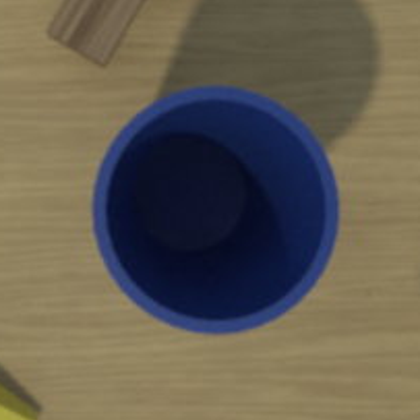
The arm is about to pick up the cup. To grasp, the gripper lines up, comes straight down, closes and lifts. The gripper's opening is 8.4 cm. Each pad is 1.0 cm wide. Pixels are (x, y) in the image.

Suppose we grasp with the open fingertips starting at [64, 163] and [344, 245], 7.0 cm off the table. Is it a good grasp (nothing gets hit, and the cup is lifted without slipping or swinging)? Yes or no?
Yes
